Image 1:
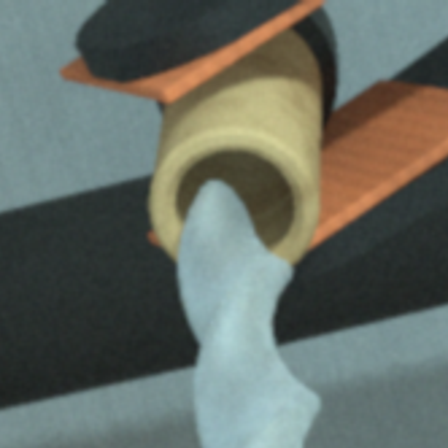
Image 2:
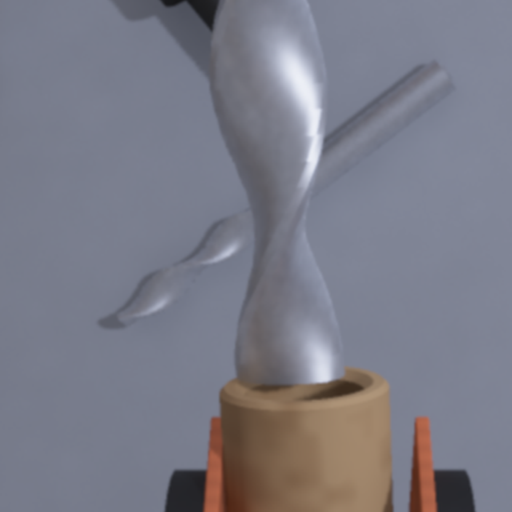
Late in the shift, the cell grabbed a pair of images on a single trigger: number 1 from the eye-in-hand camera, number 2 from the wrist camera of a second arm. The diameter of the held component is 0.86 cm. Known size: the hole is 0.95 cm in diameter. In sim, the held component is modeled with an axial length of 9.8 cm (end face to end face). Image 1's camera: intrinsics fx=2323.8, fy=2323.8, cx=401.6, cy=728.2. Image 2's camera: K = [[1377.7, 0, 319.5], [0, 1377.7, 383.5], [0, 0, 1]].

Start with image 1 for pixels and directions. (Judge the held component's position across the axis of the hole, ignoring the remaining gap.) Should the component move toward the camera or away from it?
toward
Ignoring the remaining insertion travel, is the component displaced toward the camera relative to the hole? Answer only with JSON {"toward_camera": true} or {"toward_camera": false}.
{"toward_camera": false}
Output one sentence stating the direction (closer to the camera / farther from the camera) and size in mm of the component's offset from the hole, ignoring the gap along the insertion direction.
The component is 1.5 mm farther from the camera.
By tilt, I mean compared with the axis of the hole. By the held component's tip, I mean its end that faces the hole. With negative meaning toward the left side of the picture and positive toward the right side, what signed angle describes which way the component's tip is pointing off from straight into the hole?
-6°
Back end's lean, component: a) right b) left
a
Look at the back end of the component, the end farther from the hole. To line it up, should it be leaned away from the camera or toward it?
Away
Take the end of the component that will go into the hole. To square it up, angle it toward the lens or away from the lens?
Toward the lens
